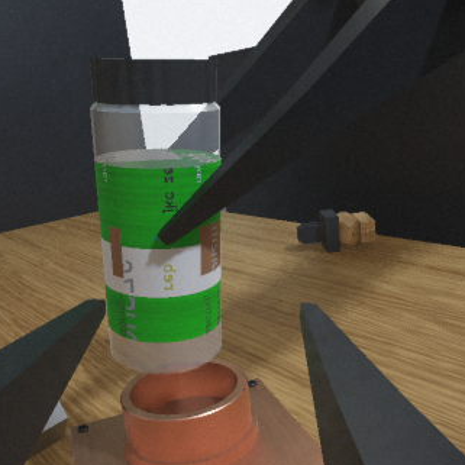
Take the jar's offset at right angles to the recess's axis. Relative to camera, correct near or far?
Far

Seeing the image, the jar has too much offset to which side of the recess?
The left

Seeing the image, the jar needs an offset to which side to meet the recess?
The right

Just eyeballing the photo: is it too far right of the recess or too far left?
It's too far left.

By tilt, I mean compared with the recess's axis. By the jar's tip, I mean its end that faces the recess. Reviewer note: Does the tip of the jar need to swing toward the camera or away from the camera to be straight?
The tip needs to swing 4° toward the camera.

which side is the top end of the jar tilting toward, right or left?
right

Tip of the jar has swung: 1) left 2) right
1
